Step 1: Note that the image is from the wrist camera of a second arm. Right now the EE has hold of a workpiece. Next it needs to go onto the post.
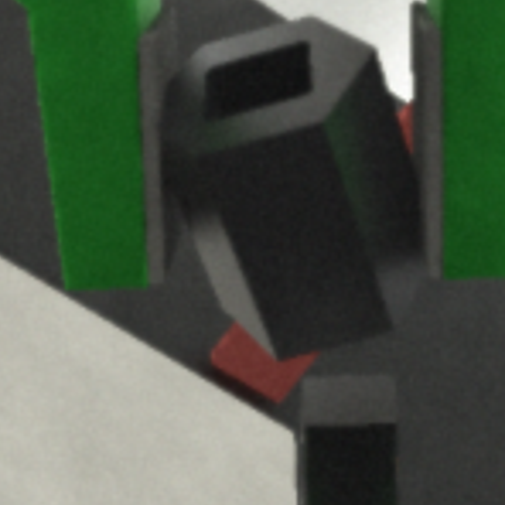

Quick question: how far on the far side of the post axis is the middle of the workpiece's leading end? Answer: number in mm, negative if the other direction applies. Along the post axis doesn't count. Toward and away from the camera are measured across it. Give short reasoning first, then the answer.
Leading end at (331, 280), post at (348, 399)
Gap along the axis ≈ 14.0 mm
Pushed straight on, it lands at (334, 414)
Its miss has a component of 14.6 px nearer to the camera
Scale that way ≈ 5.2 px/mm
Offset = 14.6 / 5.2 = 2.8 mm
Answer: -2.8

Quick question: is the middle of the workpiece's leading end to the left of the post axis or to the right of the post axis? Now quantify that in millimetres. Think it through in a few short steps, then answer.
Leading end at (331, 280), post at (348, 399)
Gap along the axis ≈ 14.0 mm
Pushed straight on, it lands at (334, 414)
Its miss has a component of 15.1 px to the left
Scale that way ≈ 10.04 px/mm
Offset = 15.1 / 10.04 = 1.5 mm
Answer: 1.5 mm left

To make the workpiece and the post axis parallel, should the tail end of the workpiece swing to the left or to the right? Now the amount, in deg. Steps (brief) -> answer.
Leading end at (331, 280)
20 mm back along its center line: (269, 111)
If it were straight, that would be at (326, 79)
The difference has a component of 56.7 px to the left
At about 10.94 px/mm, that's 56.7 / 10.94 = 5.2 mm
Its tail end leans asin(5.2 / 20) = 15° that way, so its leading end points to the right
Answer: 15 degrees right

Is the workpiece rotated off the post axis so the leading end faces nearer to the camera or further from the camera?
further

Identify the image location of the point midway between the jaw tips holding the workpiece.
(297, 250)

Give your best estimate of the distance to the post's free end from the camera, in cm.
13.1 cm

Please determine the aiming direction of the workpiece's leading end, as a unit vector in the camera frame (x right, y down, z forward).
[0.27, 0.86, 0.44]

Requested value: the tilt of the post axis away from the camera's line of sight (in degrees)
61

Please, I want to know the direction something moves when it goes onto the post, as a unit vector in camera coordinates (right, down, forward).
[0.02, 0.98, 0.18]
